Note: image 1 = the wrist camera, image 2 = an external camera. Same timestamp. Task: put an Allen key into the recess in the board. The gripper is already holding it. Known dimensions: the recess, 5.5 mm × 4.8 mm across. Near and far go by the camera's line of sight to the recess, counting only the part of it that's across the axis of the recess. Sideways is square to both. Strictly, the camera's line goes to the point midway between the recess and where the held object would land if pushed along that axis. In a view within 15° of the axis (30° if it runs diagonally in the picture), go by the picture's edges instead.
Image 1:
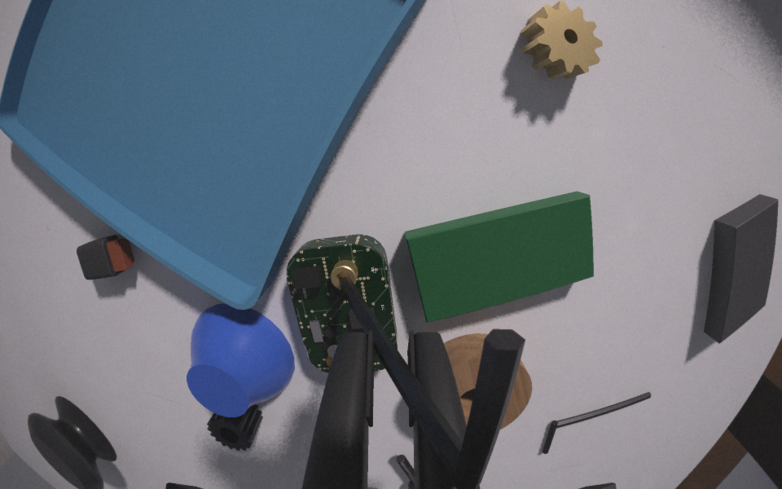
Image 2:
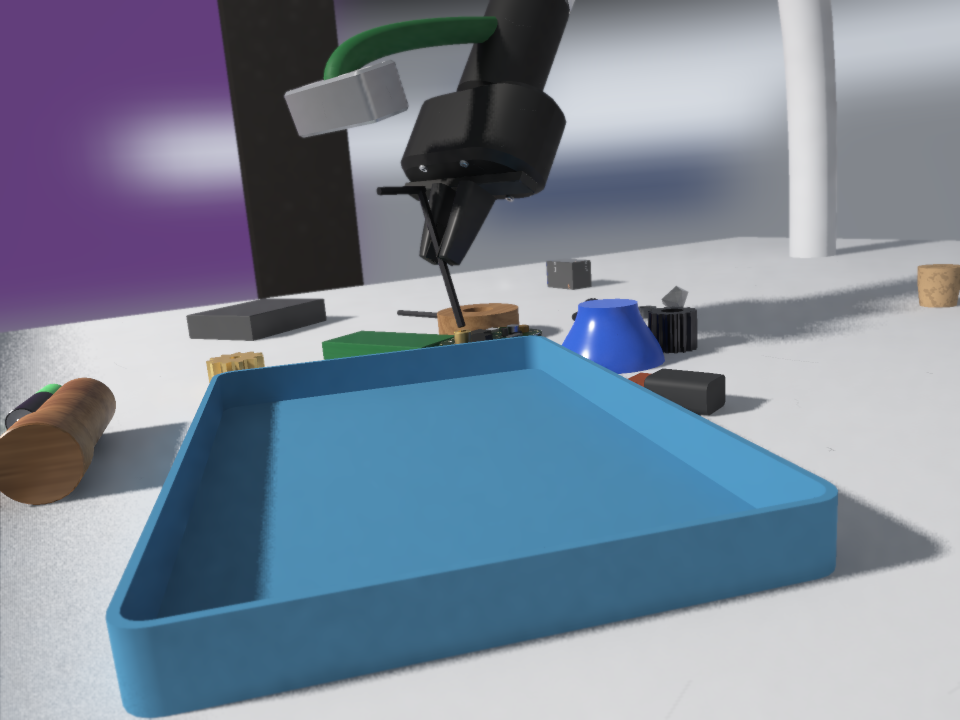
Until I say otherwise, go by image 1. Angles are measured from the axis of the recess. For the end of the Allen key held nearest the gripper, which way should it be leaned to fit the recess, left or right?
left
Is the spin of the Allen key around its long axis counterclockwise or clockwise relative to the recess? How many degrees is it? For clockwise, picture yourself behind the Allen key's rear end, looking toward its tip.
6.7 degrees clockwise
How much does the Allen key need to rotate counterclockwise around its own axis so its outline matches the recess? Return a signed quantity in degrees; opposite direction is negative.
+6.7
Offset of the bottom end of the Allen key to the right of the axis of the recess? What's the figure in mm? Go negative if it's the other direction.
+1.1
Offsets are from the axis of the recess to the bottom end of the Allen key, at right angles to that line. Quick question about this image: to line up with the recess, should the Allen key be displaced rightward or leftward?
It should be displaced leftward.
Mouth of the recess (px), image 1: [343, 278]
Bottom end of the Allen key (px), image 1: [345, 282]
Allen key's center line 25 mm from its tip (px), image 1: [366, 317]
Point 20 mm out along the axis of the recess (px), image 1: [334, 304]
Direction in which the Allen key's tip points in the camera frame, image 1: [-0.36, -0.30, 0.89]
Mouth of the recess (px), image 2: [462, 331]
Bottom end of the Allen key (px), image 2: [461, 327]
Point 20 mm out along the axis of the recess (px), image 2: [459, 294]
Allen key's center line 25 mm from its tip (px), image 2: [448, 283]
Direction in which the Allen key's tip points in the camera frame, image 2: [0.29, 0.95, -0.08]
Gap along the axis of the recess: 2.0 mm
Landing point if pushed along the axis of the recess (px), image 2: [462, 330]
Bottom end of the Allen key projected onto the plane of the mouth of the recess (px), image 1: [345, 280]
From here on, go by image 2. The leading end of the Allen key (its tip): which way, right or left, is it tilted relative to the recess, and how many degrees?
Right, 12.2°
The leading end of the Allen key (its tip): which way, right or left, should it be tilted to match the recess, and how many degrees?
Left, 12.2°
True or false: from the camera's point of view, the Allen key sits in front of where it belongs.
False
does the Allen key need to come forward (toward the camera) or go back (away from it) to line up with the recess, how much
forward, 1.1 mm
